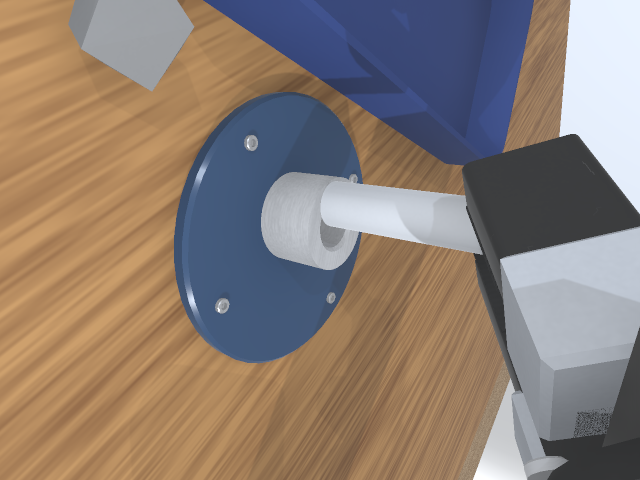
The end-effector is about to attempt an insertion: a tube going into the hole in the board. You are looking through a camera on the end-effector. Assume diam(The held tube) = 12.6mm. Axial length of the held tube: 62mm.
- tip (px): (333, 203)
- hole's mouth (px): (336, 224)
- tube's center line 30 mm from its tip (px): (436, 219)
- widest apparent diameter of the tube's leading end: 45 px
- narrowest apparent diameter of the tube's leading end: 25 px
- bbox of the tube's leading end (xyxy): [320, 181, 346, 226]
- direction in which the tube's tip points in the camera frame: [-0.80, -0.17, 0.57]
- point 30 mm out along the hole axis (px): (436, 242)
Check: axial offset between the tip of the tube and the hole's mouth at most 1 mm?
yes
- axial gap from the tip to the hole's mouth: 0.2 mm
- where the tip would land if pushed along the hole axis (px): (333, 203)
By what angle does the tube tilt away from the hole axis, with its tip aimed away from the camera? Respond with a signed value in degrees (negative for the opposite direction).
0.2
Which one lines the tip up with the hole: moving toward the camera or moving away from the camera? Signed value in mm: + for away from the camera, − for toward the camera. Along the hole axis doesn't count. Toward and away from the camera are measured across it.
3.5
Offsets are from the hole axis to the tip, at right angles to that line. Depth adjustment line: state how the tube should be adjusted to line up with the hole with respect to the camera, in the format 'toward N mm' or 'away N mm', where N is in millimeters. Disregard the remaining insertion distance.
away 3.5 mm
